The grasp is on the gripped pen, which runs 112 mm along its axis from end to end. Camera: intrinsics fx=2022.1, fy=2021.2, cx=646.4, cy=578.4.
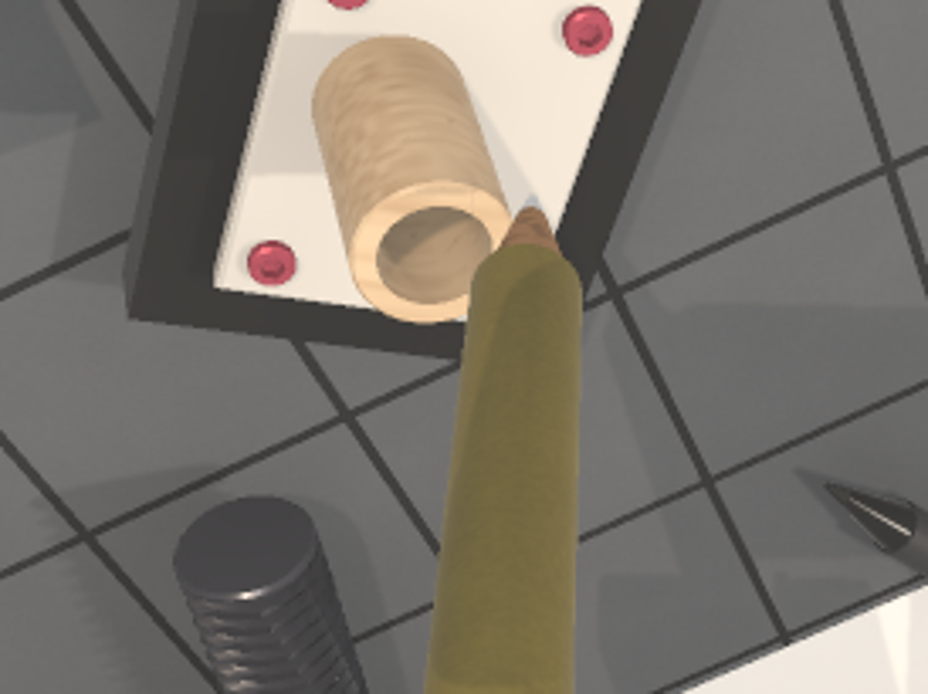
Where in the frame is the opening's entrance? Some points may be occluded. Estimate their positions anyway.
(435, 256)
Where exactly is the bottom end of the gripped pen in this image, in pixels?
(532, 198)
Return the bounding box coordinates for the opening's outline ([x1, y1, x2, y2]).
[376, 206, 493, 304]
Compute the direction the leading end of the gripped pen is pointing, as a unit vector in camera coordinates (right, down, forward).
[-0.01, -0.59, 0.81]
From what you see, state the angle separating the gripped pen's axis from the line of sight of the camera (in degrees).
26
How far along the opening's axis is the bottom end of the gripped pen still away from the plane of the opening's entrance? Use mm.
2.1 mm
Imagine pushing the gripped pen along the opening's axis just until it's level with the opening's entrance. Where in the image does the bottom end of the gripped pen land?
(528, 186)
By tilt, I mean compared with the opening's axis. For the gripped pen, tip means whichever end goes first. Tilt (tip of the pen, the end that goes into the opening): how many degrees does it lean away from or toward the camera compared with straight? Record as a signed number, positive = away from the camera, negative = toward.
12°
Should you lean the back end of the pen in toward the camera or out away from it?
away
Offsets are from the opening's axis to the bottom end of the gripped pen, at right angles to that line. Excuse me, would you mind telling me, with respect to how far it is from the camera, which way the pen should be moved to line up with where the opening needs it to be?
Farther from the camera
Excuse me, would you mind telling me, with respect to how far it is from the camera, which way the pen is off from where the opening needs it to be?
Too near the camera
